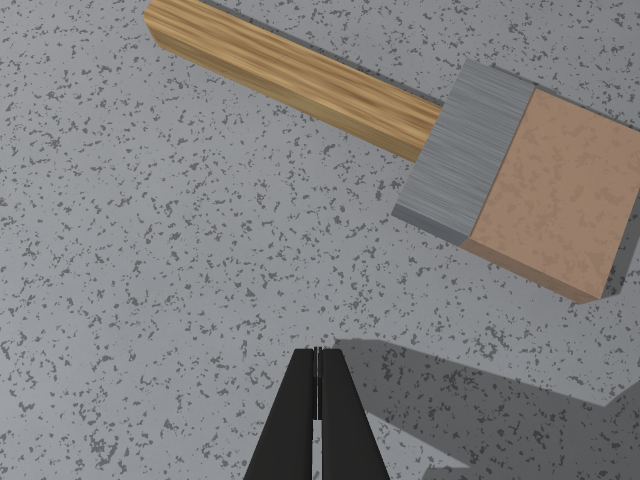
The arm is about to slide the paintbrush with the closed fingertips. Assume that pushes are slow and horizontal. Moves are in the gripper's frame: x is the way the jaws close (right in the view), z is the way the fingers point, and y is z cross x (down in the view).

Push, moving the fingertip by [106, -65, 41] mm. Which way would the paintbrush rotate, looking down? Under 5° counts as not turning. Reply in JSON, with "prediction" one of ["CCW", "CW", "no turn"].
{"prediction": "CCW"}

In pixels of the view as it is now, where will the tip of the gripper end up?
[620, 144]

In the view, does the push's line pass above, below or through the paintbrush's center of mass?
Below it

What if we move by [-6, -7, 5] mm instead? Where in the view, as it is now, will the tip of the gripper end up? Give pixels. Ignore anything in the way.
[299, 337]
